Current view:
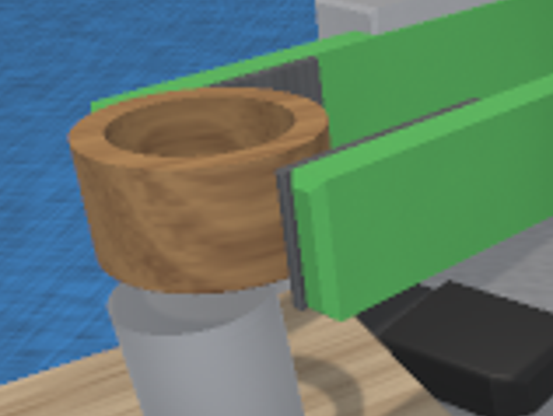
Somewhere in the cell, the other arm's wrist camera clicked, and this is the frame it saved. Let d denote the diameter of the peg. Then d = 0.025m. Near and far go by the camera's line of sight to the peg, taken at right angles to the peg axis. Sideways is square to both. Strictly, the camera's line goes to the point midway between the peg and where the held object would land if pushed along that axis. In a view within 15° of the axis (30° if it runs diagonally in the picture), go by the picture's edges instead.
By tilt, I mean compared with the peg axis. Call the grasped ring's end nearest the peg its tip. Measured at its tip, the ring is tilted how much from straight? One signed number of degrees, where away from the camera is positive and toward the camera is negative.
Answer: -3°

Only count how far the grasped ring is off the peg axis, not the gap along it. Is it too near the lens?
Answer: Yes

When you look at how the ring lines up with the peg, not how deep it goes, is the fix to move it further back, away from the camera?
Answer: Yes

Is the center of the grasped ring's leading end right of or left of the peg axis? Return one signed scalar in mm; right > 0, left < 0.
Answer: 5.9

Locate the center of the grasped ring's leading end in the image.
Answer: (221, 242)

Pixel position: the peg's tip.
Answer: (191, 290)

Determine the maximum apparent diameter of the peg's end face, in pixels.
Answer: 169 px

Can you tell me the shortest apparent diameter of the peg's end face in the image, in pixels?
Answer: 79 px

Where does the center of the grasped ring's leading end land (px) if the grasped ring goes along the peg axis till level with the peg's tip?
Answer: (233, 289)

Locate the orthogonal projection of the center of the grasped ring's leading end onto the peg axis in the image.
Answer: (178, 242)
